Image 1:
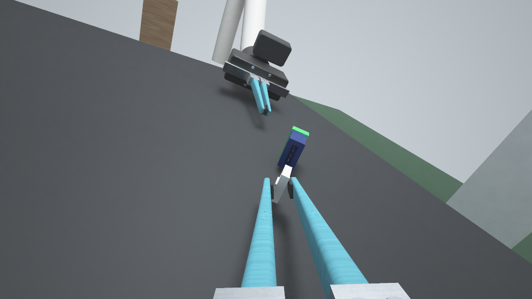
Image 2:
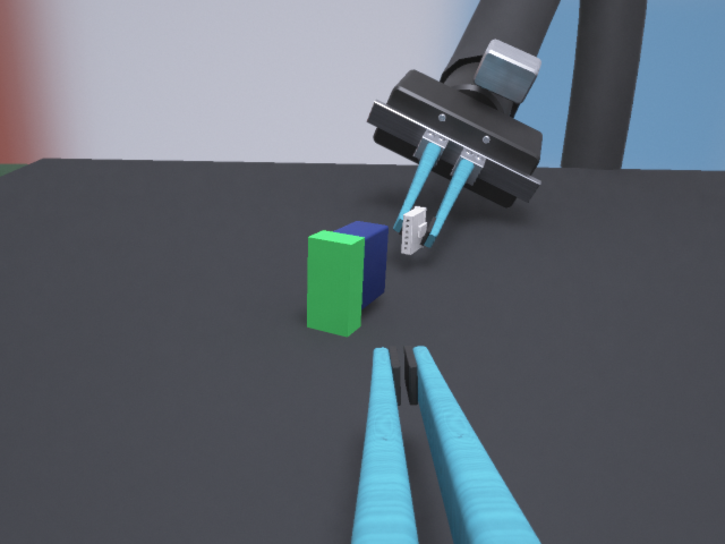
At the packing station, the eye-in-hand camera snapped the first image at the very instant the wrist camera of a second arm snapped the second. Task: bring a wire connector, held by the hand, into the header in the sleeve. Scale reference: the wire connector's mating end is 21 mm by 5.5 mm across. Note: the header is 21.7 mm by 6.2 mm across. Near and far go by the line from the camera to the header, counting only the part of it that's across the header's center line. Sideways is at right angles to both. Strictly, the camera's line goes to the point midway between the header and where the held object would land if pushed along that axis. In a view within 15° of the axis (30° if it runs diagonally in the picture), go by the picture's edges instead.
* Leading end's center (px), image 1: [283, 177]
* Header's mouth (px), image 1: [290, 155]
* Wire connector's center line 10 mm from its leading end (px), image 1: [281, 183]
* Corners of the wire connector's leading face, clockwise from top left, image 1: [285, 164], [292, 167], [281, 189], [275, 186]
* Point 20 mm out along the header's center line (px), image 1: [288, 163]
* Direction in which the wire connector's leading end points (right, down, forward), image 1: [0.23, -0.33, 0.92]
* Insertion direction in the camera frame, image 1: [0.23, -0.34, 0.91]
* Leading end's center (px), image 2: [406, 235]
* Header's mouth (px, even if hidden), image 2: [370, 257]
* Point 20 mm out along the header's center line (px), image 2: [387, 246]
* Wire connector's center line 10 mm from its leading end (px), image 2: [413, 230]
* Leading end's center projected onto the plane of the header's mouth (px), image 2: [370, 257]
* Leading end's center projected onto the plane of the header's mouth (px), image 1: [290, 155]
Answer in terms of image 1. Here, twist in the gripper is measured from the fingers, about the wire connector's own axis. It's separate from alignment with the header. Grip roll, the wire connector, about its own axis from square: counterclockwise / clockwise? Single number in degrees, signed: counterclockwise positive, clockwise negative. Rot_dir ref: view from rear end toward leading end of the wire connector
-23.0
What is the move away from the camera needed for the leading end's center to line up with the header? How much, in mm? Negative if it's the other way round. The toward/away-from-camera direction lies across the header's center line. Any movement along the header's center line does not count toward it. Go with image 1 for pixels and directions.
-0.1
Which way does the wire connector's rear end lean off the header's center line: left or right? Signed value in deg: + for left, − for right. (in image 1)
0.2
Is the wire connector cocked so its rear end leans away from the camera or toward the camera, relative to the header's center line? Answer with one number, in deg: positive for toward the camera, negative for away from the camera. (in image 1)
0.3
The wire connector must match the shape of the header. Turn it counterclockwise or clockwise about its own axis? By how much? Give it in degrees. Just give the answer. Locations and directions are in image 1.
0.0°
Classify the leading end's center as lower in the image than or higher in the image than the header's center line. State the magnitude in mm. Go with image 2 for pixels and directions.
0.0 mm
